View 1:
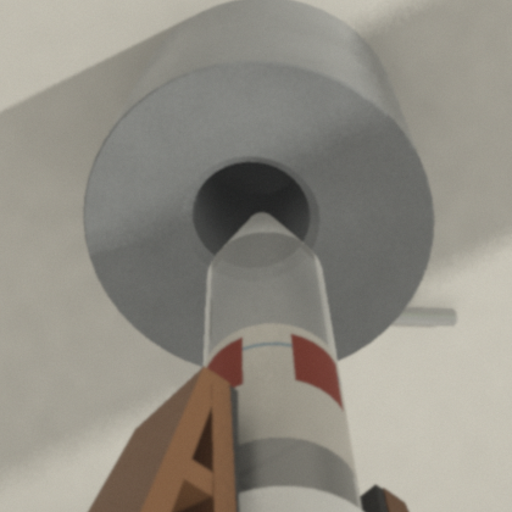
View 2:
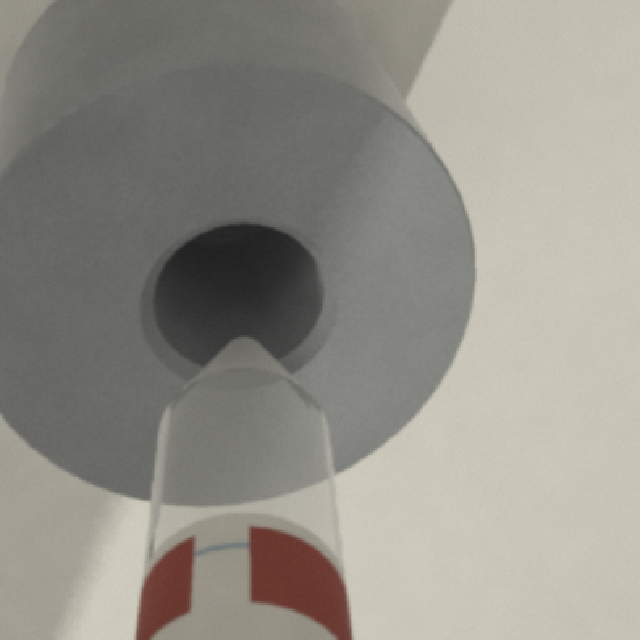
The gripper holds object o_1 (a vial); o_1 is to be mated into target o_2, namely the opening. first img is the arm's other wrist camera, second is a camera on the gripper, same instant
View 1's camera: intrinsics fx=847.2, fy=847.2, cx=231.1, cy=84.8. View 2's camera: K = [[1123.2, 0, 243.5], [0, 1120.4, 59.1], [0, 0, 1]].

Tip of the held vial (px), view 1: (261, 223)
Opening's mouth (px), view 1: (250, 220)
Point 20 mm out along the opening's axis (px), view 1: (246, 268)
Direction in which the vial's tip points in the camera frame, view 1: [0.00, -0.40, 0.92]
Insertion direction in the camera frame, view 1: [0.06, -0.31, 0.95]
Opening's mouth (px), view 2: (240, 306)
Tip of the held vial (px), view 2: (243, 353)
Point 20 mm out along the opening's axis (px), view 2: (257, 392)
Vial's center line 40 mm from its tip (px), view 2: (243, 563)
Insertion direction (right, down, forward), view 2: [-0.11, -0.35, 0.93]
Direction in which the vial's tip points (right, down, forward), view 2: [0.00, -0.32, 0.95]
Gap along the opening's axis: 6 mm
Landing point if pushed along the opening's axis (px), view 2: (239, 327)
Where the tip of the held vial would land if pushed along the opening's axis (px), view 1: (262, 209)

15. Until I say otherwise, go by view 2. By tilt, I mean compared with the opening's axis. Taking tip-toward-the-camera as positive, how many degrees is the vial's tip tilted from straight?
-3 degrees

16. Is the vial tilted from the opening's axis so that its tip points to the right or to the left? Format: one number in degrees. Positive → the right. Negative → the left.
6

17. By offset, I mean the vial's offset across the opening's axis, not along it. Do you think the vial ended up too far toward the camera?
No

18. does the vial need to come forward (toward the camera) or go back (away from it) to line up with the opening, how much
forward, 3 mm

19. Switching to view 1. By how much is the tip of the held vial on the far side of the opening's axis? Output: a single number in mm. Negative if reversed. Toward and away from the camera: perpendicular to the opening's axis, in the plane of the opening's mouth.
-3

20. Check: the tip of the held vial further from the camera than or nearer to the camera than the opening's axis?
Nearer
